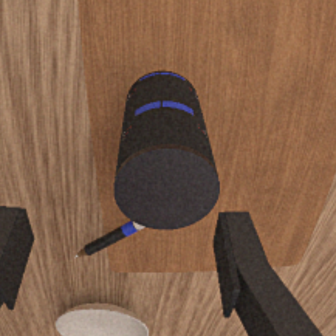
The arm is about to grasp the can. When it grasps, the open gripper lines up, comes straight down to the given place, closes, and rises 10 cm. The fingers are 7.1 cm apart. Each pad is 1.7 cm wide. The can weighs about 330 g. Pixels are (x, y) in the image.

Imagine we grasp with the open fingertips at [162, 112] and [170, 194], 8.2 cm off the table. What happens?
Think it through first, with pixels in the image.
Way in: clear.
The fingers overlap it by 4.0 cm from their tips.
Width at the pads: 6.5 cm
Once gripped, the pads press on it head-on.
Weight: about 330 g
Center of mass: [164, 140], 0.1 cm horizontally from the middle of where it's gripped
The pads can hold that.
Answer: It's held firmly, and lifts cleanly.
